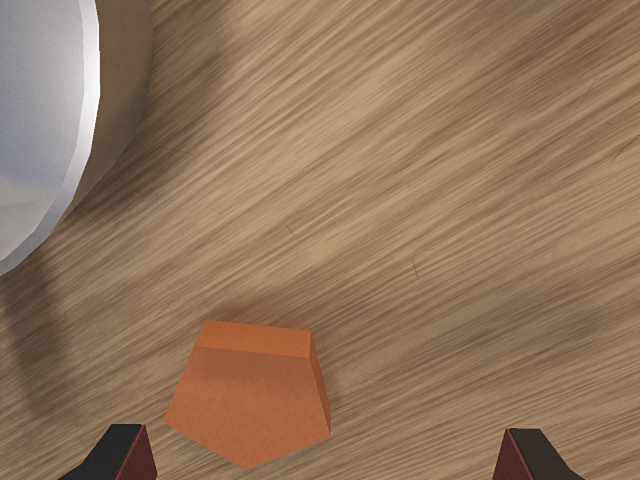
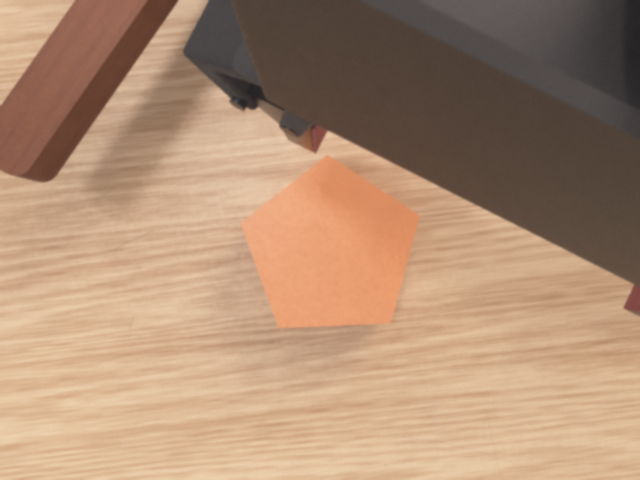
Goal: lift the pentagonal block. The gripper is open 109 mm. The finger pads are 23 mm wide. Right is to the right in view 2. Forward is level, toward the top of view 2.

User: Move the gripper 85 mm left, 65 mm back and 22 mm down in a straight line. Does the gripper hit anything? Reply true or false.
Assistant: false
